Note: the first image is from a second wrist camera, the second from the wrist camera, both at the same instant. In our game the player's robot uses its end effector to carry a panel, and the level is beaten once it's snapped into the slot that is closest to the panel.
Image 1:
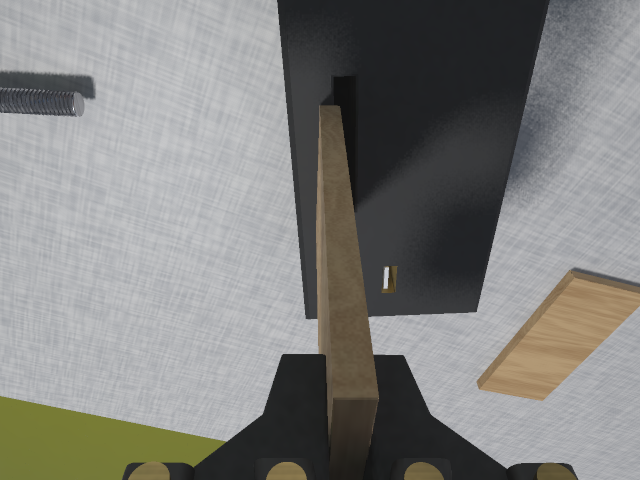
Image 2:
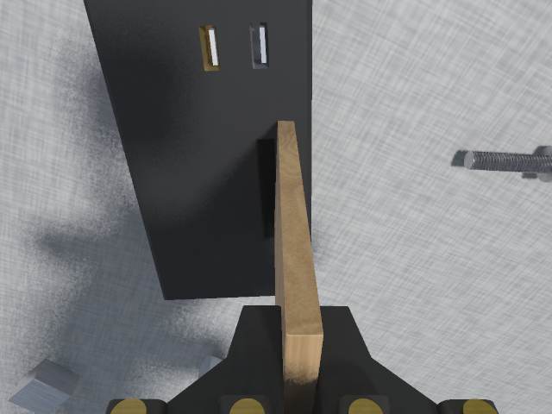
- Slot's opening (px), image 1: [345, 150]
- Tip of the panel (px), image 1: [326, 173]
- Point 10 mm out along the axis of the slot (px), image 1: [347, 168]
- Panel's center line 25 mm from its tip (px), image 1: [329, 225]
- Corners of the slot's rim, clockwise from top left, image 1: [333, 77], [356, 76], [355, 210], [336, 211]
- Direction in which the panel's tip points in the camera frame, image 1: [-0.02, -0.62, 0.79]
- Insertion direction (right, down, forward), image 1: [-0.02, -0.61, 0.79]
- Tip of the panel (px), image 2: [283, 176]
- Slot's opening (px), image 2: [268, 193]
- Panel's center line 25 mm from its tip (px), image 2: [285, 216]
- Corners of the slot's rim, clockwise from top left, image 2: [256, 140], [274, 139], [279, 238], [264, 238]
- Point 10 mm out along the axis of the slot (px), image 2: [268, 208]
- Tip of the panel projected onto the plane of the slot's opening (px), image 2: [283, 175]
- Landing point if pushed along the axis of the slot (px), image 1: [326, 172]
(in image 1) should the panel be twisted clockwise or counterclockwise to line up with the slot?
counterclockwise
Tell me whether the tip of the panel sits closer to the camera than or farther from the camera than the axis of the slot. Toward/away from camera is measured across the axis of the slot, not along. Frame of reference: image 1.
Farther
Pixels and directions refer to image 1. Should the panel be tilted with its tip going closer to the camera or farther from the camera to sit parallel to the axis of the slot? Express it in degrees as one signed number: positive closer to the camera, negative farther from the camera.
-1
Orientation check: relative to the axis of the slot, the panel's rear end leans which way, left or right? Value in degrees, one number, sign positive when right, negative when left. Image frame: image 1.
0
